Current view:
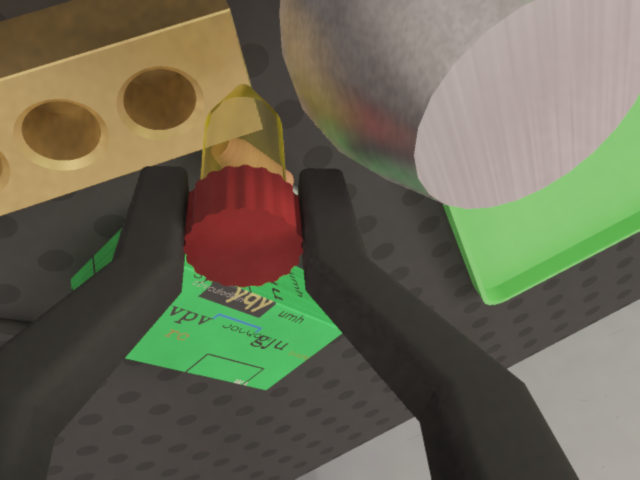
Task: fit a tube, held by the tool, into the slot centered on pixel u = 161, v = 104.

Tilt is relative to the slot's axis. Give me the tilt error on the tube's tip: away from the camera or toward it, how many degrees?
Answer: Away from the camera, 4°

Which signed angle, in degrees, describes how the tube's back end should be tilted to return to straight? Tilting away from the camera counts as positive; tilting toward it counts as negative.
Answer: +4°

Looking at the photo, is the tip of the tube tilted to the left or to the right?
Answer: To the right.

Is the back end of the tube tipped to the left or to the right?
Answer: left

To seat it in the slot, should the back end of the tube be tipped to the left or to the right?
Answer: right

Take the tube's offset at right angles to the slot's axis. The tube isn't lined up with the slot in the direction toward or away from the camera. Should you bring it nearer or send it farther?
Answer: Farther

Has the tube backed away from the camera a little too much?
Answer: No

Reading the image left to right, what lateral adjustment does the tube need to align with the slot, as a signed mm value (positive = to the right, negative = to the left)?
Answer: -19.8 mm
